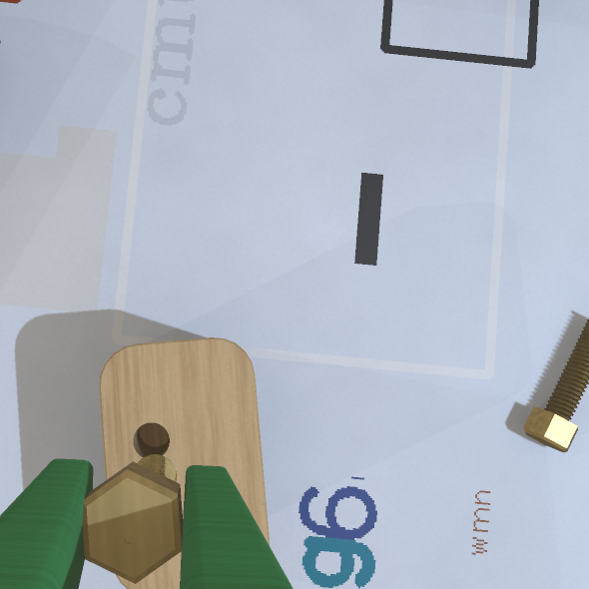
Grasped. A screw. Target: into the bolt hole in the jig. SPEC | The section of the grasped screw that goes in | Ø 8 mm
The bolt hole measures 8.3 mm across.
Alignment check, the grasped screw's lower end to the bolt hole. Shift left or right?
left
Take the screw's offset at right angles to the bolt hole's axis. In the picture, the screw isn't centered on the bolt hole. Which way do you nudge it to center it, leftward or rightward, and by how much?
Leftward, 2.5 mm
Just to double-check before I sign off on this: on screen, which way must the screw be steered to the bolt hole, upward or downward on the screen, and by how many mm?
Upward, 1.8 mm
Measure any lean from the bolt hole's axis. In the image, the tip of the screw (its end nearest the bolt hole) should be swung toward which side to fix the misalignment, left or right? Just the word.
left
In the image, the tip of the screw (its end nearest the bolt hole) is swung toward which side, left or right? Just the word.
right
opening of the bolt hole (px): (151, 441)
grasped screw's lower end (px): (155, 475)
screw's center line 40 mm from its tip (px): (130, 527)
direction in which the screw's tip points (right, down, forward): [0.00, 0.09, 1.00]
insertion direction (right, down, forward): [-0.03, 0.09, 0.99]
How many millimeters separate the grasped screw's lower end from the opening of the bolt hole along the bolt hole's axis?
Hard to tell when looking along the axis: about 33 to 52 mm. A side view would settle it.
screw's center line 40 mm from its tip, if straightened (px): (142, 527)
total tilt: 2 deg
